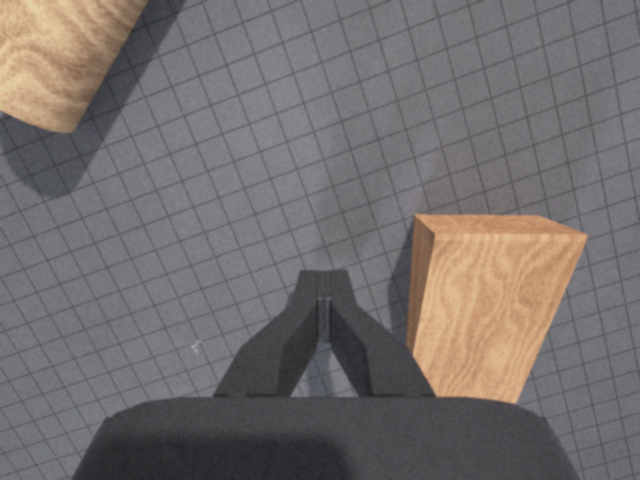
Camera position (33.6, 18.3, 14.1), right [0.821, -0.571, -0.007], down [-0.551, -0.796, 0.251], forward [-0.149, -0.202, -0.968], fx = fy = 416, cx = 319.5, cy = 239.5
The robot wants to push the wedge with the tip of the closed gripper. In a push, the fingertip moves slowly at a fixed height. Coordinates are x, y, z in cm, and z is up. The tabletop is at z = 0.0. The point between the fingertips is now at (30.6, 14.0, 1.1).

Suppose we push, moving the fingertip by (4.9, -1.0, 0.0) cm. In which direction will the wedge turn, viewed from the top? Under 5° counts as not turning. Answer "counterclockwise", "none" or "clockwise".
clockwise

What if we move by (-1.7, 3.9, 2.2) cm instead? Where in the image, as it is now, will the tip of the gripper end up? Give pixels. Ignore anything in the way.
(191, 245)

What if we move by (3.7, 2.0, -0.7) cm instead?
(380, 176)

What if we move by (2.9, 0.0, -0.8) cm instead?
(392, 238)

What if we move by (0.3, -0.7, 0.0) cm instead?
(342, 301)

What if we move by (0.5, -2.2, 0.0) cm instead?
(372, 333)

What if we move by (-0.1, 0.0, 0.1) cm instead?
(320, 295)
